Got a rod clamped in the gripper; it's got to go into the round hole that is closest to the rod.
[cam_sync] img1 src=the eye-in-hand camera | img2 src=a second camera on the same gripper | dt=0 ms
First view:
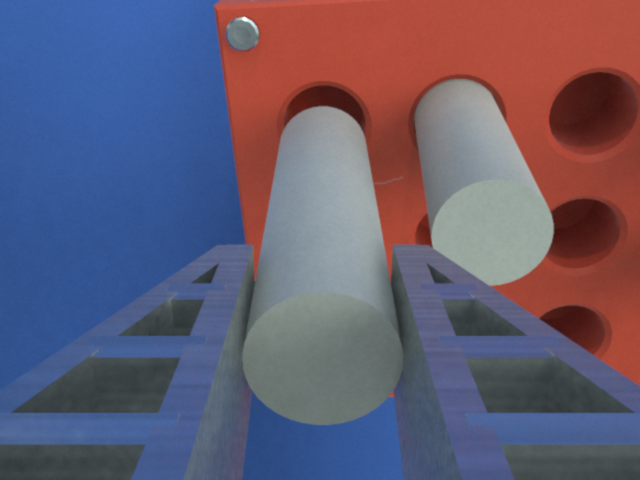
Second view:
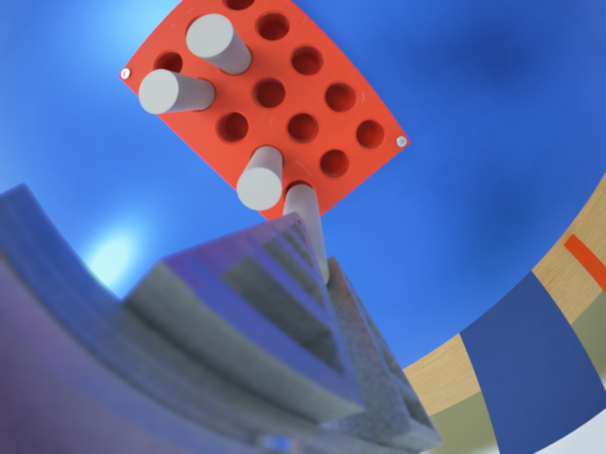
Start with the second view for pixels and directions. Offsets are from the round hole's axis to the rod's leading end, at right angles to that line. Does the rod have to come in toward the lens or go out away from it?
out

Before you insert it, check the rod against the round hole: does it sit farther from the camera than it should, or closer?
Closer

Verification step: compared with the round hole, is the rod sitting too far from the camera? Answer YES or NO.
NO

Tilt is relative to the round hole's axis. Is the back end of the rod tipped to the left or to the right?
left

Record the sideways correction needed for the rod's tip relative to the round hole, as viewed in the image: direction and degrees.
Left, 4°

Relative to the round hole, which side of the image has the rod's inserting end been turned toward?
Right

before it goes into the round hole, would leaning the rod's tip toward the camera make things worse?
no

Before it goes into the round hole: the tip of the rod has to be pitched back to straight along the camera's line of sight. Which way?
Toward the lens

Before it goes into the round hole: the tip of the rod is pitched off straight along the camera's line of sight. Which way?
Away from the lens
